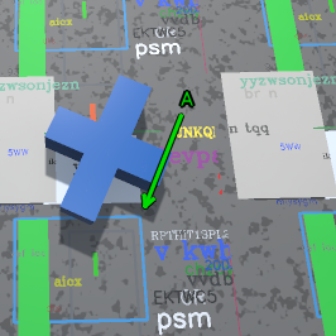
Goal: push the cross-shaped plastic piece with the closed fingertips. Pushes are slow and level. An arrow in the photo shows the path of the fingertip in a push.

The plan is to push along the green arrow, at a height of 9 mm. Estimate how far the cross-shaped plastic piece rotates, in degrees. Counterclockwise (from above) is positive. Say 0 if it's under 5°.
-44
